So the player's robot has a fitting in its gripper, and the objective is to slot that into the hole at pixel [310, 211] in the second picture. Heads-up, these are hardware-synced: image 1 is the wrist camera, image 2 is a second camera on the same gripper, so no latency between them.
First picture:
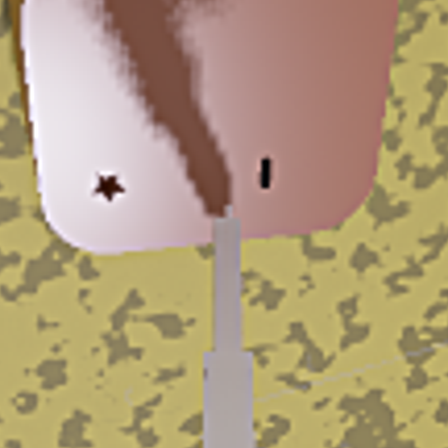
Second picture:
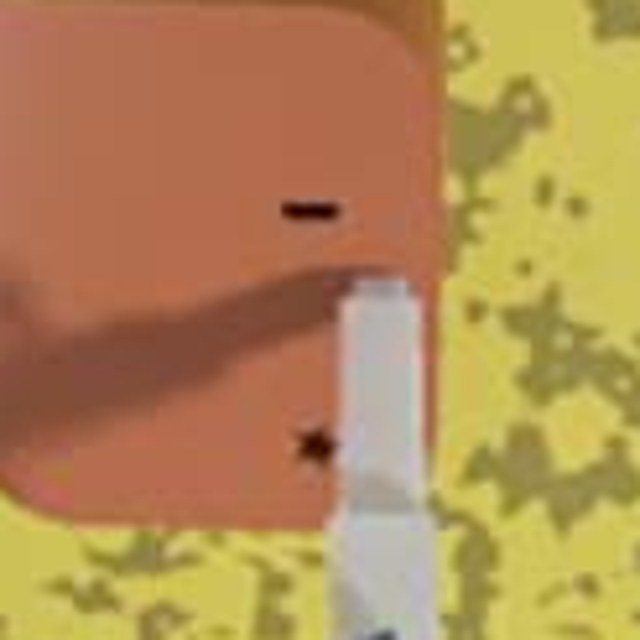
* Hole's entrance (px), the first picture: [265, 173]
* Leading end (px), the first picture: [226, 216]
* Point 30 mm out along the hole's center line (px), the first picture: [318, 310]
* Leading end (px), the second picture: [380, 283]
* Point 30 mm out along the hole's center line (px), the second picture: [281, 389]
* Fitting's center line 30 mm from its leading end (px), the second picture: [382, 532]
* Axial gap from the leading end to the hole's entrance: 1.0 mm
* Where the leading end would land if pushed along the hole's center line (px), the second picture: [380, 277]
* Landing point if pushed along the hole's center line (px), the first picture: [225, 212]
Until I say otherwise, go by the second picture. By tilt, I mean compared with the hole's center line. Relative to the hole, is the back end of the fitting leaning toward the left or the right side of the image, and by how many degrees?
Toward the right side, 4 degrees
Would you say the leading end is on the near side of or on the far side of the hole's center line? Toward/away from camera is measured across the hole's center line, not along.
Far side
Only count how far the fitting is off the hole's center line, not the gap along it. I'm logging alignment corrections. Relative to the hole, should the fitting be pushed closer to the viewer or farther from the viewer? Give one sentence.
It should be pushed closer to the viewer.
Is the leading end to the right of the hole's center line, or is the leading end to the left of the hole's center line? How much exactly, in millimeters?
Right, 6.6 mm
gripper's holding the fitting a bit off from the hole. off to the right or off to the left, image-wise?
to the right
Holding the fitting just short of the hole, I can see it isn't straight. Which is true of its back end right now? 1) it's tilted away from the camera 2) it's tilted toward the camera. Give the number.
1
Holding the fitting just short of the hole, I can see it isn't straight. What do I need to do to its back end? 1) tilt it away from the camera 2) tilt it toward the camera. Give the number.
2
